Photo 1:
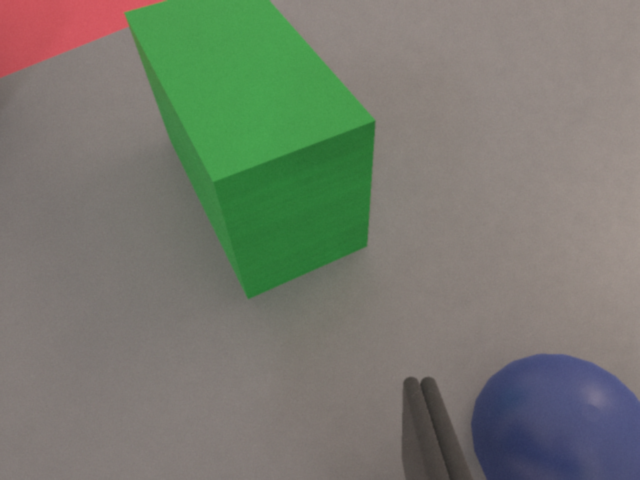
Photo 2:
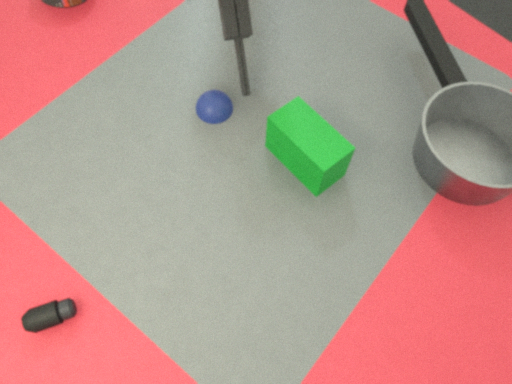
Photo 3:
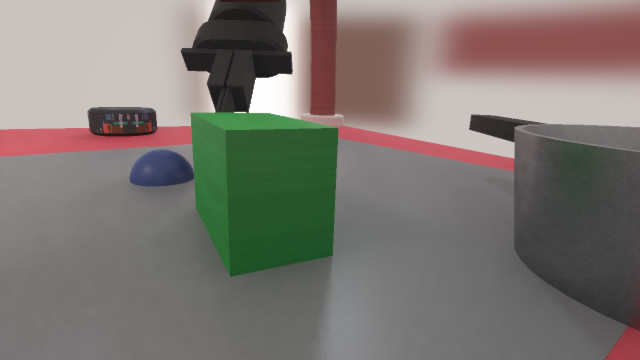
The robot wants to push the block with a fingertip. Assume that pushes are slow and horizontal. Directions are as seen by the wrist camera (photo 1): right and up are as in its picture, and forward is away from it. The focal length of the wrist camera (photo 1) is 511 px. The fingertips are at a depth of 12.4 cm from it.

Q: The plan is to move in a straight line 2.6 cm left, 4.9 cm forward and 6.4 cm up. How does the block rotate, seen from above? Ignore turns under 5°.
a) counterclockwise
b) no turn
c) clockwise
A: a
